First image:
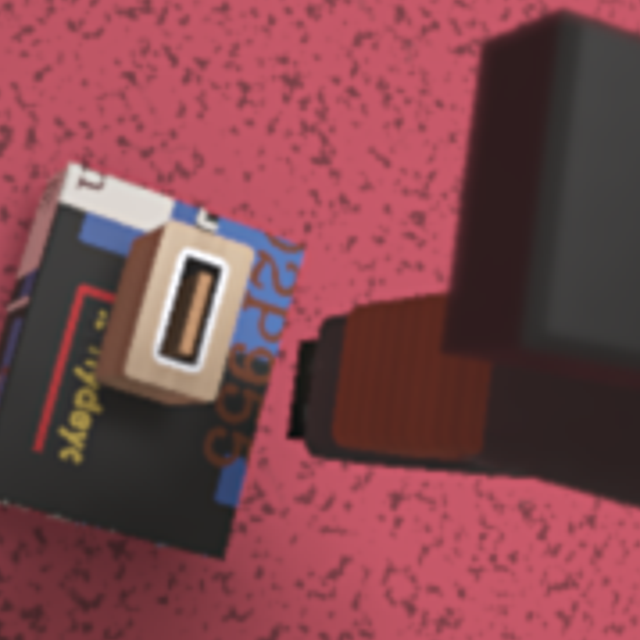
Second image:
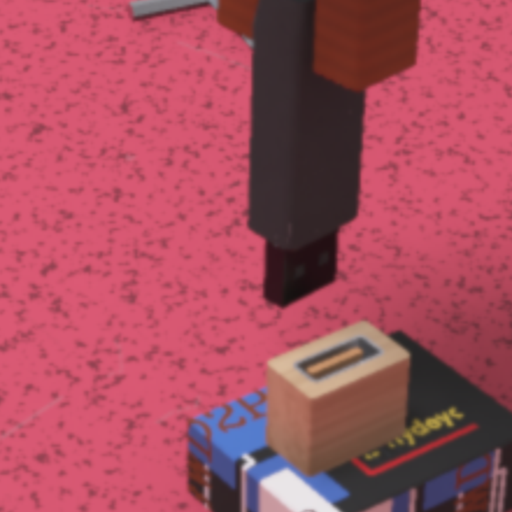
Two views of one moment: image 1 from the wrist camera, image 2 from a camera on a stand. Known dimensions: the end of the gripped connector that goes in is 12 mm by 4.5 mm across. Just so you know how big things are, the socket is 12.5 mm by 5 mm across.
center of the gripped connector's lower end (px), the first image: [308, 392]
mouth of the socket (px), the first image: [190, 310]
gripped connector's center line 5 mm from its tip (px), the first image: [325, 391]
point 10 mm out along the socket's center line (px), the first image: [218, 302]
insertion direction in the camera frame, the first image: [-0.54, 0.02, 0.84]
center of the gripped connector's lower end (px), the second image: [299, 290]
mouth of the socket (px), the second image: [338, 358]
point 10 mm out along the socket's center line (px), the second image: [341, 303]
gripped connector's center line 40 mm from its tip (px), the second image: [310, 54]
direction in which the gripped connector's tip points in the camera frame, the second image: [0.00, 0.77, 0.64]
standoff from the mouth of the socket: 1 mm
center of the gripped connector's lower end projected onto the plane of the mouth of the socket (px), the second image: [299, 297]
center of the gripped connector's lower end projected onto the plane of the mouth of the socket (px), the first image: [304, 392]

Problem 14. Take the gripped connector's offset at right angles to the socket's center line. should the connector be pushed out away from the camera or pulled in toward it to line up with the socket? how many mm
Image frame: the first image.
pulled in toward the camera, 13 mm

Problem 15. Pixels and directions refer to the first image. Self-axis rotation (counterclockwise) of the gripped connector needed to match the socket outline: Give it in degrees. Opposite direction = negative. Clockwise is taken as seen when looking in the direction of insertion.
-8
